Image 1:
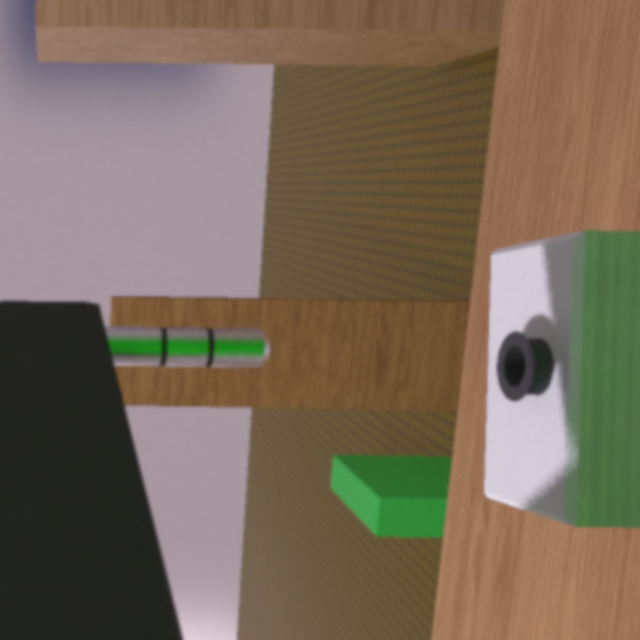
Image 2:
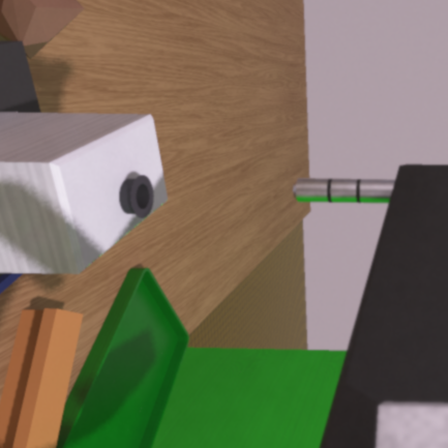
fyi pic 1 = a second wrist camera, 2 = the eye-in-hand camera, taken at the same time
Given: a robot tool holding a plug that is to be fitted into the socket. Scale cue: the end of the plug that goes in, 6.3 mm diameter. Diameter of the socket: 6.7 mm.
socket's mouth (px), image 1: (514, 366)
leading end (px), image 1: (266, 348)
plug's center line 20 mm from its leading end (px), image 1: (143, 346)
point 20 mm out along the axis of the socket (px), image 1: (390, 364)
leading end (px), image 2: (295, 189)
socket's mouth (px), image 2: (142, 196)
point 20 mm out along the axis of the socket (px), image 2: (218, 197)
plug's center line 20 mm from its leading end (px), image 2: (370, 191)
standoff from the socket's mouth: 39.6 mm
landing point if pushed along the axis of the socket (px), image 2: (145, 187)
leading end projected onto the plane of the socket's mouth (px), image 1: (510, 351)

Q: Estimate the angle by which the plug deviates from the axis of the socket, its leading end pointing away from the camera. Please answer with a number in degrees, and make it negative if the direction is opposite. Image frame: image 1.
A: 0

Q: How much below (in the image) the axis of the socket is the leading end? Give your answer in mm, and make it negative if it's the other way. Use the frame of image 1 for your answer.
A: -2.3

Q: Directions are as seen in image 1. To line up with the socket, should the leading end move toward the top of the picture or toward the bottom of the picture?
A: down

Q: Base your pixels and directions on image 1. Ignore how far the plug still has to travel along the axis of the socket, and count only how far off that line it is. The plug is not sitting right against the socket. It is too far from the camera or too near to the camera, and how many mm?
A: Too far from the camera, by 1.6 mm.

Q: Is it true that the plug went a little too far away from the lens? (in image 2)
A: Yes
